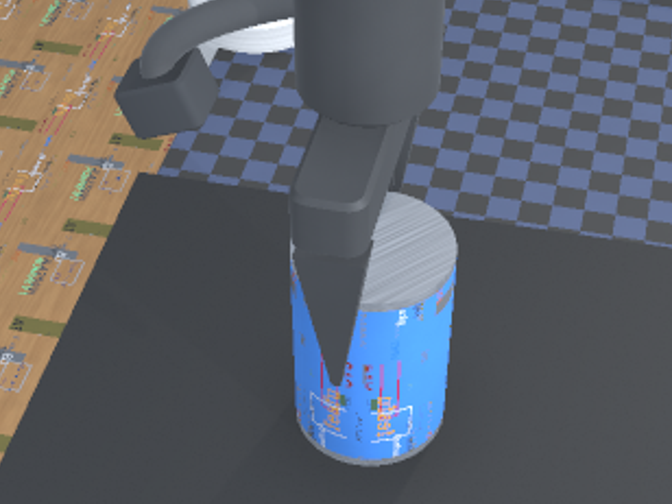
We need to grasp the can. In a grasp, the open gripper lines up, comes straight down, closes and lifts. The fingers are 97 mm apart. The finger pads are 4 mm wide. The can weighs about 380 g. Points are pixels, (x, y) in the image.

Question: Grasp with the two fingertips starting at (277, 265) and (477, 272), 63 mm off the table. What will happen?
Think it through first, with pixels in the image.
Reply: Way in: clear.
The fingers overlap it by 47 mm from their tips.
They meet a corner or a slope.
That's too steep for friction to hold.
Answer: It slips out as the fingers close.
